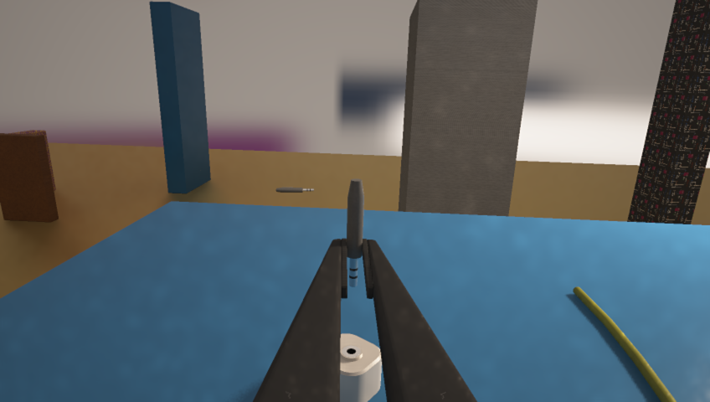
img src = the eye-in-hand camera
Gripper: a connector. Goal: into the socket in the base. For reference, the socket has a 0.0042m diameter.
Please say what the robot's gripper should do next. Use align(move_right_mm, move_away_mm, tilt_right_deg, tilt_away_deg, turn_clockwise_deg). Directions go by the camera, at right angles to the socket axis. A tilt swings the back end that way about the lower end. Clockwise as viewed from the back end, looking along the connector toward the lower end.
align(0.1, 0.0, 0, 0, 0)

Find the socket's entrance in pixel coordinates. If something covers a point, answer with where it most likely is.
(351,351)

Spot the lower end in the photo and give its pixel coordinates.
(353,286)

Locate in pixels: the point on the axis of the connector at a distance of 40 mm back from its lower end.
(355,195)

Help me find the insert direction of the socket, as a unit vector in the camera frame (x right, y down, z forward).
[-0.03, 0.96, 0.28]

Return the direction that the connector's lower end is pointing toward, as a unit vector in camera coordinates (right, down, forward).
[-0.03, 0.96, 0.28]

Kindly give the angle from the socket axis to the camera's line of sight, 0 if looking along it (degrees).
54°

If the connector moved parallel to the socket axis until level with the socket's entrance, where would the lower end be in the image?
(351,351)

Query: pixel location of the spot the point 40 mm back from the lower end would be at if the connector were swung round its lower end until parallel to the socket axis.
(355,195)

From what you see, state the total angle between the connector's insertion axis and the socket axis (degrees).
0°
